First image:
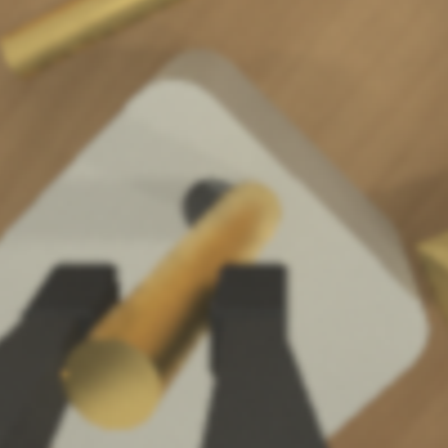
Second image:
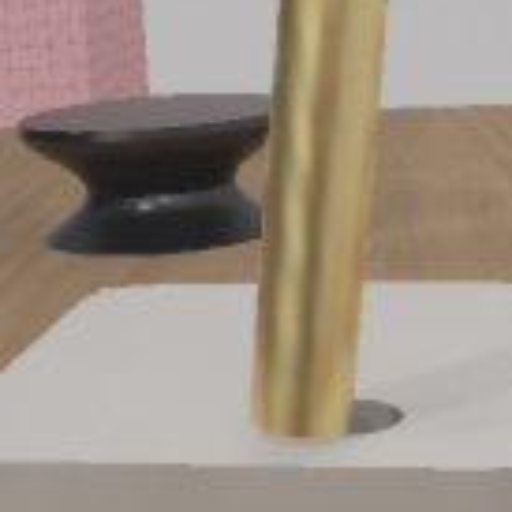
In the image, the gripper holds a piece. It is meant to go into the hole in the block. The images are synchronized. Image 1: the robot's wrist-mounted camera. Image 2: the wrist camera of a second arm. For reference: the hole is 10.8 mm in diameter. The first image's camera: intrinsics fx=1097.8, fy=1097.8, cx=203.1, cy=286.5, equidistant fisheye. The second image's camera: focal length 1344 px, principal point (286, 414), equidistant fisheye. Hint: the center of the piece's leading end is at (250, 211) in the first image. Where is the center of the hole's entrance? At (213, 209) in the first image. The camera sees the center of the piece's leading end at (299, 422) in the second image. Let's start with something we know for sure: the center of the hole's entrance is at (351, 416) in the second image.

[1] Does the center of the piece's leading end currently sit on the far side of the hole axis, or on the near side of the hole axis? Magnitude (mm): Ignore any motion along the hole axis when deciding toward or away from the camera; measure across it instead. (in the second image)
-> 3.7 mm to the near side
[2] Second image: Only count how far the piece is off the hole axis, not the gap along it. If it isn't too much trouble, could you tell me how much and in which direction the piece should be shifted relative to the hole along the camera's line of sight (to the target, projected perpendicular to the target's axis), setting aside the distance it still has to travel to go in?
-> 3.7 mm away from the camera
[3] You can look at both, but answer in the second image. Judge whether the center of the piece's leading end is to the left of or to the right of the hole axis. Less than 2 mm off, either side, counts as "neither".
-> left
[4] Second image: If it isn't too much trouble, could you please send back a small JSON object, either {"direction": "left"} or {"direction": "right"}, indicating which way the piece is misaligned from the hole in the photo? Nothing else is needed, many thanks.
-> {"direction": "left"}
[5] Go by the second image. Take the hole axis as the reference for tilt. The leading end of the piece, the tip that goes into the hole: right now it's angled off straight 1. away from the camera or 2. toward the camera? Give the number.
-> 2
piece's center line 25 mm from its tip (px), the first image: (218, 251)
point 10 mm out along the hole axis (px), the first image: (208, 223)
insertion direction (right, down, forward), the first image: [0.08, -0.31, 0.95]
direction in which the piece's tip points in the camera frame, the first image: [0.23, -0.30, 0.93]
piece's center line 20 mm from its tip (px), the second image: (315, 226)
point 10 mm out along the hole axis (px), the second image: (348, 324)
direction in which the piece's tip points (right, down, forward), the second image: [-0.07, 0.96, 0.26]
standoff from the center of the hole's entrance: 0.9 mm
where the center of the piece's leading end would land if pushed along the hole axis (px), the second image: (300, 431)
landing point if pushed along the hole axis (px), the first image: (251, 210)
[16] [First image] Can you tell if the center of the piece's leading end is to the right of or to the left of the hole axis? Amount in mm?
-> 6.5 mm right
